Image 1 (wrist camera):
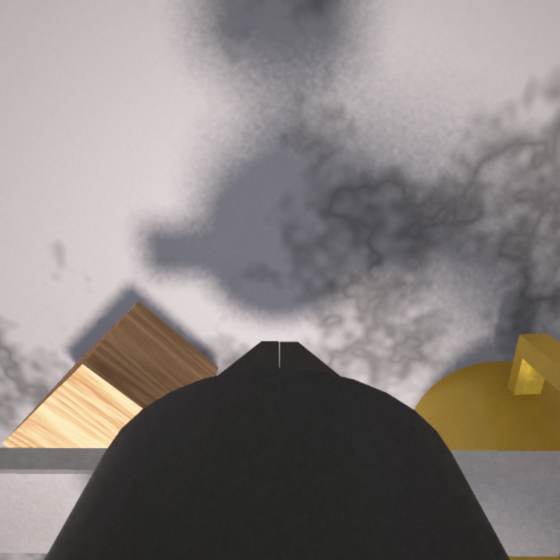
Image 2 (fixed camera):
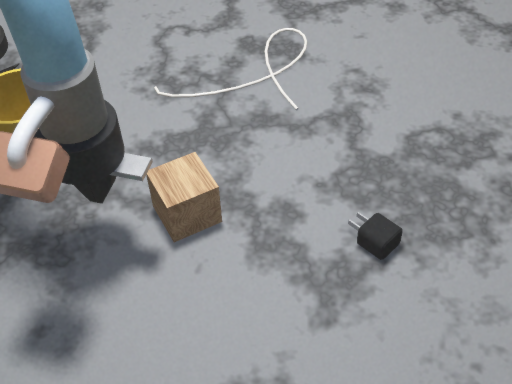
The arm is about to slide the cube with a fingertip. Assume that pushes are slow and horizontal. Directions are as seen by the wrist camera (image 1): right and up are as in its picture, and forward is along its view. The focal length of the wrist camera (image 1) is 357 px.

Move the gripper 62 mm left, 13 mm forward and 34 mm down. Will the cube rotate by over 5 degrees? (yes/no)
no
